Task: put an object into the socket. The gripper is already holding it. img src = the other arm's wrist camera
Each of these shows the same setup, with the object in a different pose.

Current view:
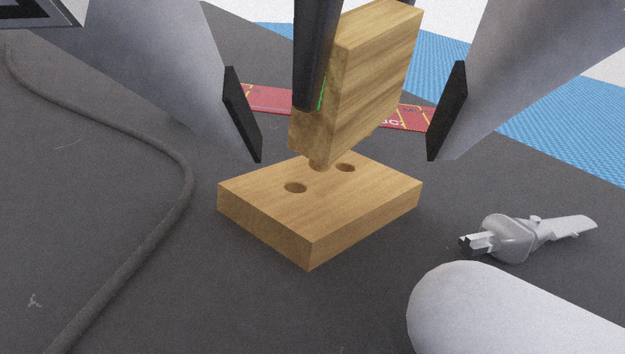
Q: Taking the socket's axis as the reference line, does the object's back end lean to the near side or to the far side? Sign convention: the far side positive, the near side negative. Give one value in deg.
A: -12
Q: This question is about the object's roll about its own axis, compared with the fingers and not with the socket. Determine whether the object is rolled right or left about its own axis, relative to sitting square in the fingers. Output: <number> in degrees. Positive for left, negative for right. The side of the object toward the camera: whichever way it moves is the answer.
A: 6
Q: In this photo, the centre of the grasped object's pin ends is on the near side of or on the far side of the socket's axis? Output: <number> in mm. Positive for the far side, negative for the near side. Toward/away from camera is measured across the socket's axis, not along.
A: -2.4
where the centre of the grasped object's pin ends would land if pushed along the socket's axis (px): (336, 181)
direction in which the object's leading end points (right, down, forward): [-0.13, 0.77, 0.62]
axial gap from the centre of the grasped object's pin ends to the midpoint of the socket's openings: 13.8 mm

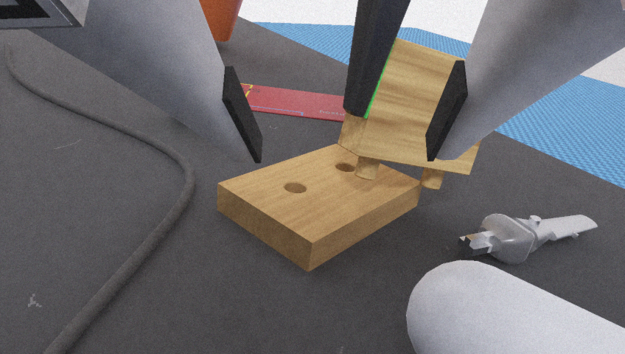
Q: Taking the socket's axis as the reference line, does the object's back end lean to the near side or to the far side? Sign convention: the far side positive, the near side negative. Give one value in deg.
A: 14
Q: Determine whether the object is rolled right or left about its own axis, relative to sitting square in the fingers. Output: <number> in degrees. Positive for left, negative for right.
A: 14
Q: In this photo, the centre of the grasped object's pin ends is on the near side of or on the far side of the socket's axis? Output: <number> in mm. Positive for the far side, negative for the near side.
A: -1.0
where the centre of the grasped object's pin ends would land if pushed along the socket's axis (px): (395, 191)
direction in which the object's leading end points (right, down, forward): [-0.24, 0.94, 0.23]
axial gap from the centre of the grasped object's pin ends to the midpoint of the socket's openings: 3.9 mm

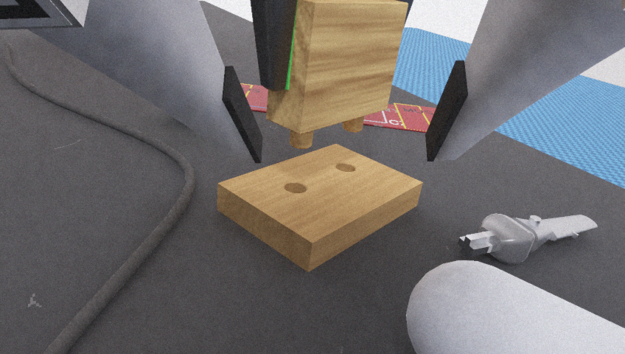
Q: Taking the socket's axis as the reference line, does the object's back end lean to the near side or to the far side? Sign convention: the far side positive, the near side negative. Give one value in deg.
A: 0
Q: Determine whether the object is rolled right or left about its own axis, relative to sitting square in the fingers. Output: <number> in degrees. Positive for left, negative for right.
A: 0
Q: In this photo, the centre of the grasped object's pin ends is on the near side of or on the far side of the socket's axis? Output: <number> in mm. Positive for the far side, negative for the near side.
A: 0.0
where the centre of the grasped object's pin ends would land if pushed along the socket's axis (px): (322, 176)
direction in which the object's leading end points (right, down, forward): [-0.12, 0.89, 0.45]
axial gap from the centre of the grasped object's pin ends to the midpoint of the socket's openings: 16.5 mm

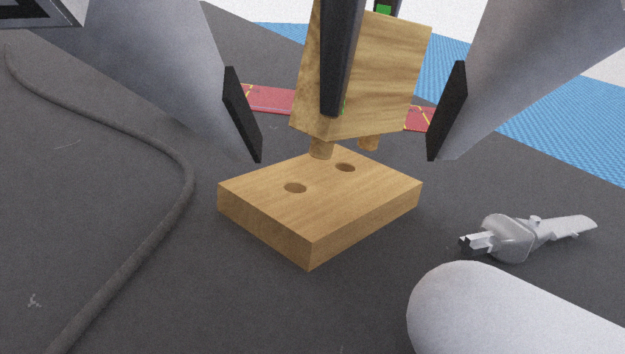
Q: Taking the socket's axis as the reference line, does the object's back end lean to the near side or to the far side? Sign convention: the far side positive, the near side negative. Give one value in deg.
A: 6
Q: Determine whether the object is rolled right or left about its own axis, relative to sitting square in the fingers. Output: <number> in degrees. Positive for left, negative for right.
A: 22
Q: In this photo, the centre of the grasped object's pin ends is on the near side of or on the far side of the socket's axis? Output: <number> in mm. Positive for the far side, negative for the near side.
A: -4.7
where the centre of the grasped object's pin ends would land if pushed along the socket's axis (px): (339, 184)
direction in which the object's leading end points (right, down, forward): [-0.21, 0.91, 0.35]
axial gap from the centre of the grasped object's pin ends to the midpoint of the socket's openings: 13.6 mm

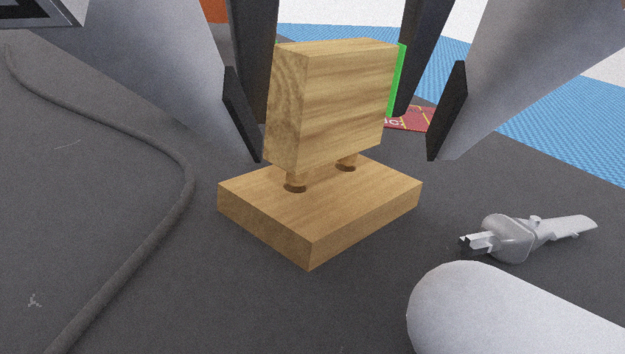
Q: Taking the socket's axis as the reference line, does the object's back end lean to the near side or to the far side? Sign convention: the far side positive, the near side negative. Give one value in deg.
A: 0
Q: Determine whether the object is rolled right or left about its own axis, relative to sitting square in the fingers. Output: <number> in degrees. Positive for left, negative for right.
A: -22
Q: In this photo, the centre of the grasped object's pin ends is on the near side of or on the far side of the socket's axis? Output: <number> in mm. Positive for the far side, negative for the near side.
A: 0.0
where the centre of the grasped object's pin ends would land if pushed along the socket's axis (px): (322, 176)
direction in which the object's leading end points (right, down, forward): [-0.12, 0.89, 0.45]
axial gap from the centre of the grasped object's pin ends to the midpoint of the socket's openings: 1.9 mm
